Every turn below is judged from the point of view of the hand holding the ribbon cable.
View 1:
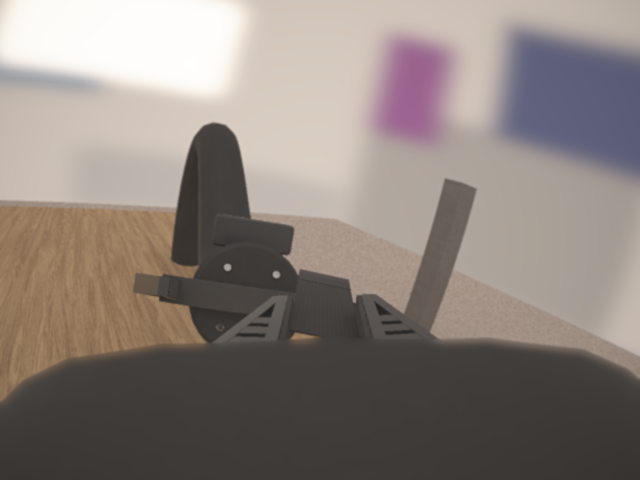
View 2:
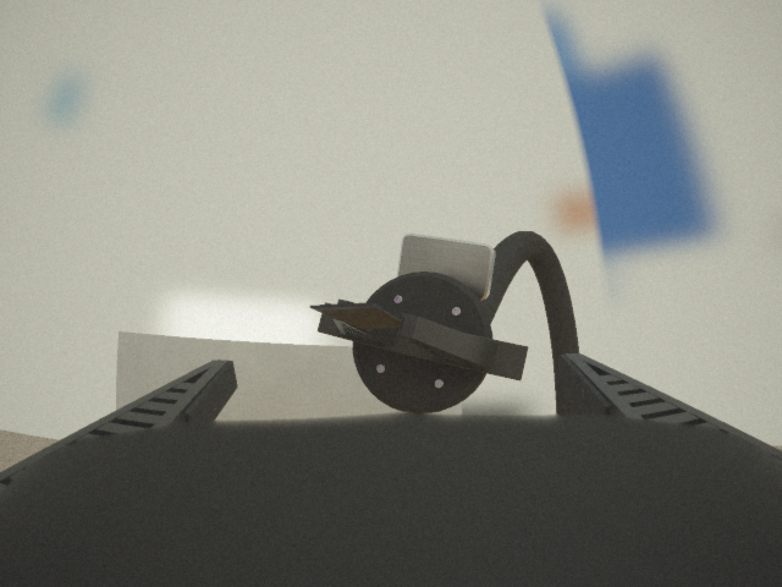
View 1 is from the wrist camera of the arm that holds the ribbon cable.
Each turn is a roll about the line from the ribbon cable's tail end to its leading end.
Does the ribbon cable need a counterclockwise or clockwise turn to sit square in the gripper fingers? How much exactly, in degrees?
14.2° counterclockwise
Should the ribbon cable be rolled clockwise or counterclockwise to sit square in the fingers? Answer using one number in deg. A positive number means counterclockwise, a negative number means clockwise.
14.2
